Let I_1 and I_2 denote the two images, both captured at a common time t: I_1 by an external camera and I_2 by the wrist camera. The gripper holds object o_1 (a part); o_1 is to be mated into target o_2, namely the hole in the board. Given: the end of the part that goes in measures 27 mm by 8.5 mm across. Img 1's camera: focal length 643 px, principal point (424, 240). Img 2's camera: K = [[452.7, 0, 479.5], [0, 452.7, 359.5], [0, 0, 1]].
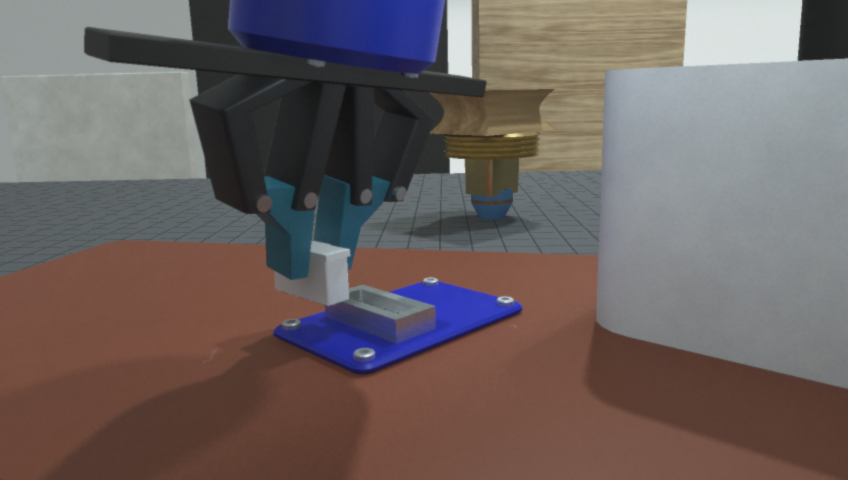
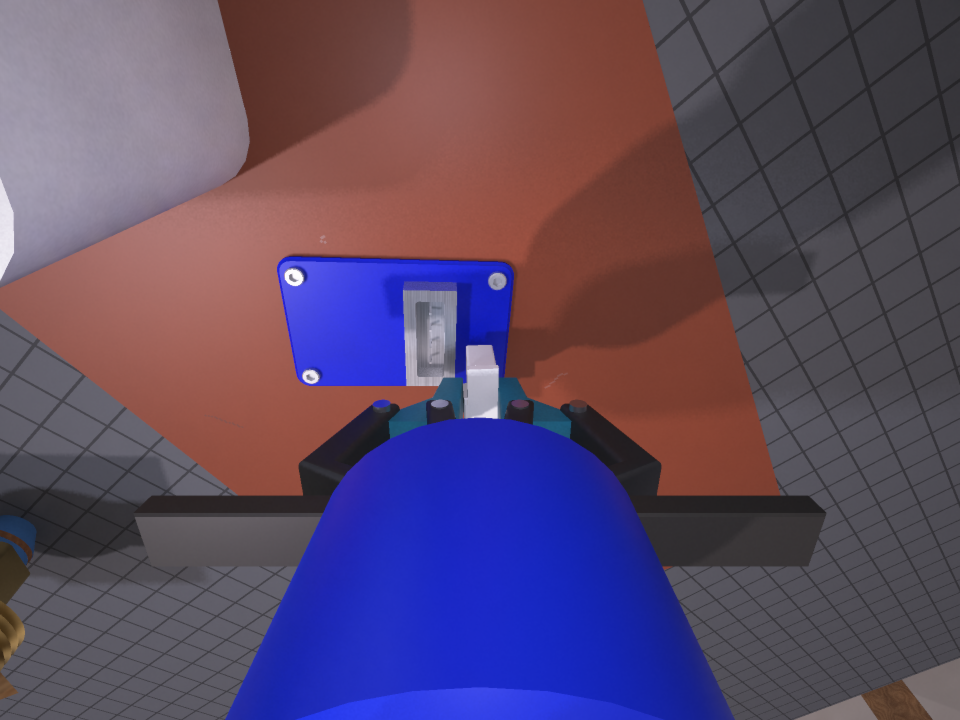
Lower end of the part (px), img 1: (311, 294)
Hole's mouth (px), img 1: (377, 300)
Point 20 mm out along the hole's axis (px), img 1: (375, 238)
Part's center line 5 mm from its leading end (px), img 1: (310, 279)
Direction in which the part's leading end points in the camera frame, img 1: [0.02, 0.98, 0.22]
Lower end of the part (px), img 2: (479, 380)
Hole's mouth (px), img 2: (430, 341)
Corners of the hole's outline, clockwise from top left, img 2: (415, 301), (444, 302), (443, 377), (417, 377)
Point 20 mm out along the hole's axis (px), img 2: (429, 375)
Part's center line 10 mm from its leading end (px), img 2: (481, 397)
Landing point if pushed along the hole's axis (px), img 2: (478, 374)
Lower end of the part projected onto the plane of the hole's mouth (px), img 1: (311, 304)
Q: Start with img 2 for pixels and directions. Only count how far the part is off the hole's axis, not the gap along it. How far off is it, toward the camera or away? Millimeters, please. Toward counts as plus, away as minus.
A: -13.9 mm
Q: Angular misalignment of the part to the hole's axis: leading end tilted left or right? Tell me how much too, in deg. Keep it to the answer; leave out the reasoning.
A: 0°
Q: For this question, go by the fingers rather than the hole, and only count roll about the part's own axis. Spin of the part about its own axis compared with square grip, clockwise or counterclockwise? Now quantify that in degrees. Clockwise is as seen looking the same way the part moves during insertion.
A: 0°
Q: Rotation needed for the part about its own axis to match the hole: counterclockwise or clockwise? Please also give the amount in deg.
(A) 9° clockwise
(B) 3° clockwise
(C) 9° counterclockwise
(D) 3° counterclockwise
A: B
